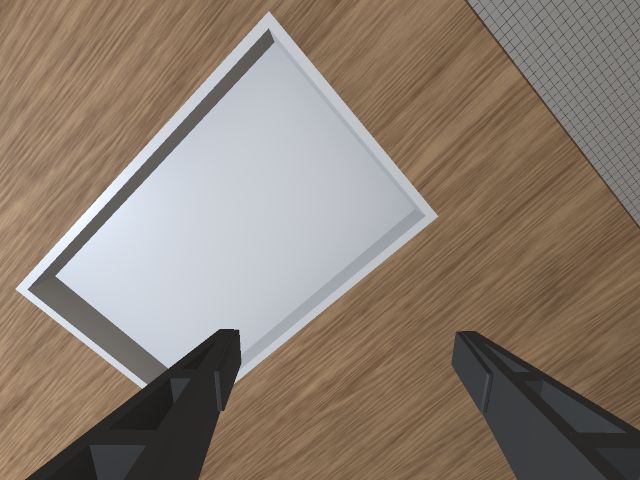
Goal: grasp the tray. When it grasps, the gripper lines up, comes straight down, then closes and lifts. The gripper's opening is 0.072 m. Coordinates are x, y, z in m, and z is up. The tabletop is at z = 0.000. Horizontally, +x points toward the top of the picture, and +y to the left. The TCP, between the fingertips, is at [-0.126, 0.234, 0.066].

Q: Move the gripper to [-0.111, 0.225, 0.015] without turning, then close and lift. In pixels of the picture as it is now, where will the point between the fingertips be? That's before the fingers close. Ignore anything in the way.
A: [358, 257]

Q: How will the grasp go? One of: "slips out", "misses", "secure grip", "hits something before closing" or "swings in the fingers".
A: secure grip
